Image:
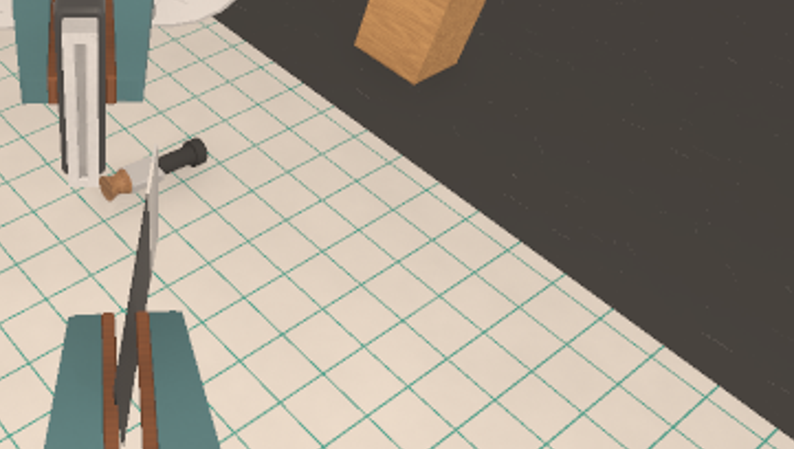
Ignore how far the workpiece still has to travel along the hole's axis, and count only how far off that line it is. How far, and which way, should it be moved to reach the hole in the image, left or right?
13.2 mm left
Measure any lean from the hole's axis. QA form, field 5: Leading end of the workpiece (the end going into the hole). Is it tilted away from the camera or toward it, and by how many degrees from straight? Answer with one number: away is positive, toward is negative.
-14.9°
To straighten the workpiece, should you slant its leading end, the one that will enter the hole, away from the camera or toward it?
away
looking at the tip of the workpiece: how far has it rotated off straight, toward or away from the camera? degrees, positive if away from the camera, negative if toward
-14.9°
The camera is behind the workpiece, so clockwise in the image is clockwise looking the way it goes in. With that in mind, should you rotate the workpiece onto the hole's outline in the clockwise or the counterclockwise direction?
Rotate it in the clockwise direction.
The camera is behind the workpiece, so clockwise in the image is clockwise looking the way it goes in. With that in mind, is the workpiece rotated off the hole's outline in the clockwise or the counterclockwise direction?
It's rotated off in the counterclockwise direction.
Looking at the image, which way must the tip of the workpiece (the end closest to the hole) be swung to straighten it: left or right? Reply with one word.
left
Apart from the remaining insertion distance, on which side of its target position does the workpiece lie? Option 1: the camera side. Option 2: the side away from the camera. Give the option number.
2
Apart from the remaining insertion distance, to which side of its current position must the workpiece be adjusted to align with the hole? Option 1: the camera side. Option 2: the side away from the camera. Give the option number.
1
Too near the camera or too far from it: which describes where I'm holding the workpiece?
Too far from it.
